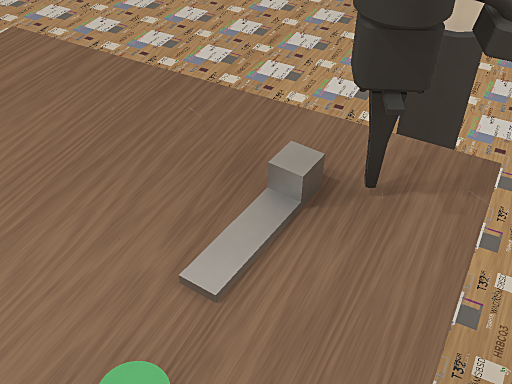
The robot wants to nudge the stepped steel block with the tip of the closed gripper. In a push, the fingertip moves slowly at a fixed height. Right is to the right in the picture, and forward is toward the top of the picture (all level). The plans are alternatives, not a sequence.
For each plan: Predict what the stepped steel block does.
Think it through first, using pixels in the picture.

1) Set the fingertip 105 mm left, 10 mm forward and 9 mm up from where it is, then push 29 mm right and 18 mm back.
Center of mass: [274, 202]
Path: [254, 168] to [287, 181]
Looking along the push, its line passes 22 mm left of the center of mass.
Pushing on the left turns it clockwise.
Answer: It slides, and turns clockwise by about 15° (seen from above).

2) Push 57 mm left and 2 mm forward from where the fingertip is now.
Center of mass: [274, 202]
Path: [369, 184] to [306, 182]
Looking along the push, its line passes 31 mm right of the center of mass.
Pushing on the right turns it counterclockwise.
Answer: It slides, and turns counterclockwise by about 10° (seen from above).

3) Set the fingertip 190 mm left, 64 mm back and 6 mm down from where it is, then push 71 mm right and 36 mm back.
Center of mass: [274, 202]
Path: [151, 237] to [236, 270]
Looking along the push, its line passes 79 mm right of the center of mass.
Pushing on the right turns it counterclockwise.
Answer: It slides, and turns counterclockwise by about 20° (seen from above).

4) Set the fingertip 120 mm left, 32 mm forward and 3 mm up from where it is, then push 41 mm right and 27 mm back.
Center of mass: [274, 202]
Path: [238, 158] to [283, 177]
Looking along the push, its line passes 31 mm left of the center of mass.
Pushing on the left turns it clockwise.
Answer: It slides, and turns clockwise by about 10° (seen from above).

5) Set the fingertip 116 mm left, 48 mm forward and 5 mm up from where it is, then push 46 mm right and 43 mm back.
Center of mass: [274, 202]
Path: [242, 147] to [292, 175]
Looking along the push, its line passes 36 mm left of the center of mass.
Pushing on the left turns it clockwise.
Answer: It slides, and turns clockwise by about 15° (seen from above).

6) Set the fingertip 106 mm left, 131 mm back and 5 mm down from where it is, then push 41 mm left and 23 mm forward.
Center of mass: [274, 202]
Path: [251, 302] to [198, 278]
Looking along the push, its line passes 100 mm left of the center of mass.
Pushing on the left turns it clockwise.
Answer: It slides, and turns clockwise by about 15° (seen from above).

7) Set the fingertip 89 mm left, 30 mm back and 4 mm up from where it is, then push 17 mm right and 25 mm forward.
Center of mass: [274, 202]
Path: [272, 202] to [290, 183]
The line of the push goes through the center of mass.
That leaves almost no lever to turn it.
Answer: It slides along with almost no turn.

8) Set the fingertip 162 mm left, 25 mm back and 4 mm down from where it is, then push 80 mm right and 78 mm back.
Center of mass: [274, 202]
Path: [188, 204] to [282, 272]
Looking along the push, its line passes 50 mm right of the center of mass.
Pushing on the right turns it counterclockwise.
Answer: It slides, and turns counterclockwise by about 40° (seen from above).
